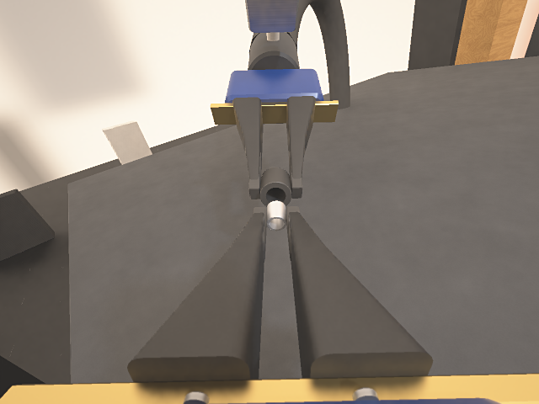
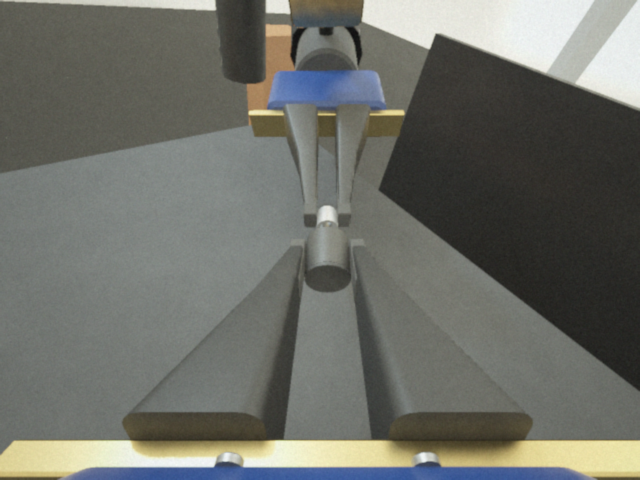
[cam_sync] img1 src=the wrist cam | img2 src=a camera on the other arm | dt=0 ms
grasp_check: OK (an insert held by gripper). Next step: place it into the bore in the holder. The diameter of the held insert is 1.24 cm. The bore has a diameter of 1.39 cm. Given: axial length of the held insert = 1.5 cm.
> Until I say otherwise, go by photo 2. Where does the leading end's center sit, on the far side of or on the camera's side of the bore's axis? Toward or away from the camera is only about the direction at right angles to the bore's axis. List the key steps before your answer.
Photo 2: leading end at (327, 228), bore at (327, 241)
Photo 1: leading end at (276, 208), bore at (275, 196)
Let g be the gap along the axis, d the offset away from photo 2's camera, and s the offset to the right in photo 2
s ≈ -0.2 mm
In photo 2 it looks 7.3 mm out along the axis: 0.72 g - 0.7 d = 7.3
In photo 1 it looks 7.9 mm out along the axis: 0.51 g + 0.86 d + 0.01 s = 7.9
Solving: g = 12.1 mm, d = 2.0 mm
So: Far side
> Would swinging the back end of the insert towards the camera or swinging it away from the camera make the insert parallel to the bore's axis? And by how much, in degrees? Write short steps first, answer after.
Leading end at (327, 228)
10 mm back along its center line: (327, 218)
If it were straight, that would be at (327, 217)
The difference has a component of 1.4 px away from the camera
At about 1.26 px/mm, that's 1.4 / 1.26 = 1.1 mm
Its back end leans asin(1.1 / 10) = 6° that way, so its leading end points towards the camera
So: Towards, 6 degrees
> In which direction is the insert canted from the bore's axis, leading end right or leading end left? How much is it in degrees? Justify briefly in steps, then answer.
Leading end at (327, 228)
10 mm back along its center line: (327, 218)
If it were straight, that would be at (327, 217)
The difference has a component of 0.1 px left
At about 1.66 px/mm, that's 0.1 / 1.66 = 0.1 mm
Its back end leans asin(0.1 / 10) = 1° that way, so its leading end points right
So: Right, 1 degree
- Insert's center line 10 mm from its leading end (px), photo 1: (276, 218)
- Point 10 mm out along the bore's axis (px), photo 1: (275, 204)
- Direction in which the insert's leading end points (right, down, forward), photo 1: [-0.01, -0.64, 0.77]
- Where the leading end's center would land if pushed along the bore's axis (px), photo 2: (327, 243)
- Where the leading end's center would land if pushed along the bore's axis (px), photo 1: (276, 198)
